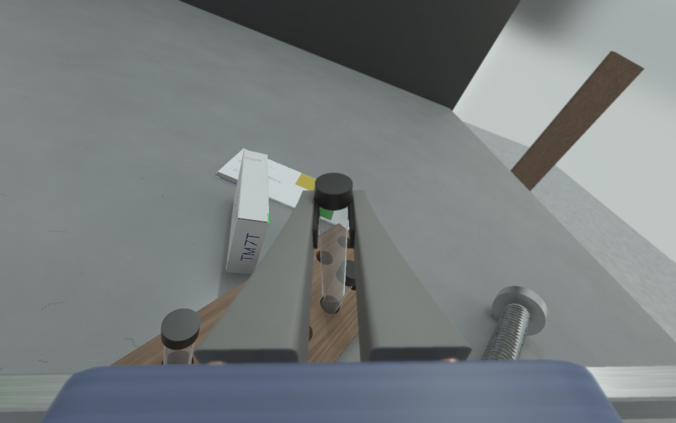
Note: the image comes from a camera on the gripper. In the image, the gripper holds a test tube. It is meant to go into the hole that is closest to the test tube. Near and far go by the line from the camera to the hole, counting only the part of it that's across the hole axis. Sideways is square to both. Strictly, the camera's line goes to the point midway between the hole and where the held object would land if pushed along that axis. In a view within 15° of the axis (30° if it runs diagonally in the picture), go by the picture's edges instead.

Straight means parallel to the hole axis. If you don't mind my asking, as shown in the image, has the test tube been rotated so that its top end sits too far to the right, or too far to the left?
Its top end sits 18° too far to the left.
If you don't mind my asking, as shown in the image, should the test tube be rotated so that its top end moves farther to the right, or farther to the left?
Its top end should move 18° farther to the right.
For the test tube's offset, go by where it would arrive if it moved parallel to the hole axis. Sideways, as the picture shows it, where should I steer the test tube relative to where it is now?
Further left
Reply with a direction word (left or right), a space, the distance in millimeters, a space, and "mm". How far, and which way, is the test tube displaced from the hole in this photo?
right 3.9 mm
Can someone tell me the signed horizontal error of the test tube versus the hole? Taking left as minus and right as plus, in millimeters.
+3.9 mm
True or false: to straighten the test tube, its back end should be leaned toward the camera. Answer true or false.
false
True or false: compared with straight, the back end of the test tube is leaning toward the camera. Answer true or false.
true
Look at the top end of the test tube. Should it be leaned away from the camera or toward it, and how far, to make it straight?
Away from the camera, 10 degrees
